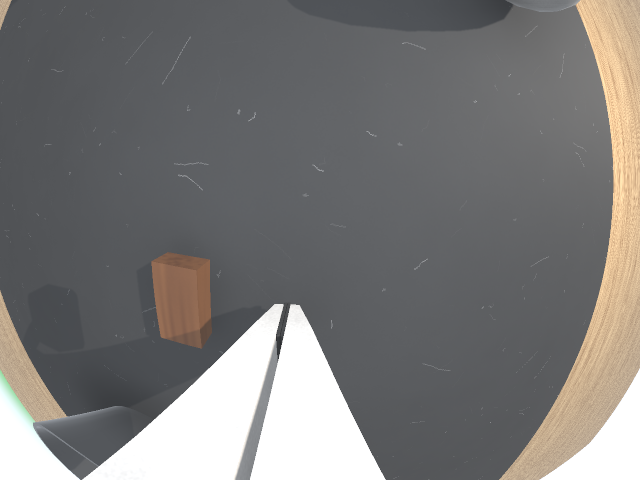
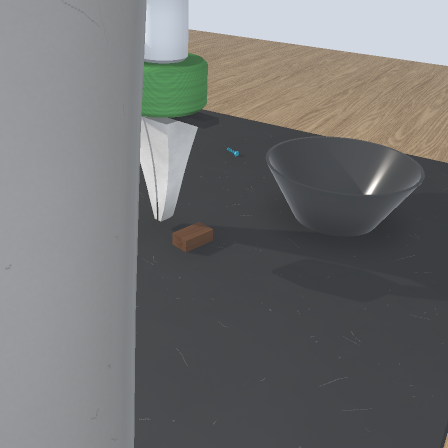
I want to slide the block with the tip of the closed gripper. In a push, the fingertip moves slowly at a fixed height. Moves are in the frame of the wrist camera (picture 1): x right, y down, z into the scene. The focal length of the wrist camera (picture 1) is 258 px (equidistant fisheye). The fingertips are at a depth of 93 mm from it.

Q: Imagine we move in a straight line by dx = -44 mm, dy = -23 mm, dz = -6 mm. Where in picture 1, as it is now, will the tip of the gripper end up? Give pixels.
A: [173, 262]

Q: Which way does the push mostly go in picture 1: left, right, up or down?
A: left

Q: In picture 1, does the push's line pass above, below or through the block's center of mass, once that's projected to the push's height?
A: Above it

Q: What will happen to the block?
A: It slides, and turns counterclockwise by about 45° (seen from above).

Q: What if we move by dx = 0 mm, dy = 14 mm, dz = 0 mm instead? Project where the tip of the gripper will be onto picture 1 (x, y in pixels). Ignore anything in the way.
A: [289, 356]
